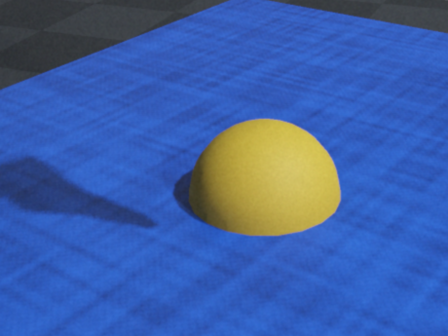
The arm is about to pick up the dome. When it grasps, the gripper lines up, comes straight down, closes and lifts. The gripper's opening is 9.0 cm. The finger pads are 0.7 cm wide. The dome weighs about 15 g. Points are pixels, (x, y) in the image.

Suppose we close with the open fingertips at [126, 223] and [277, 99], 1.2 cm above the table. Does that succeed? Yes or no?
No
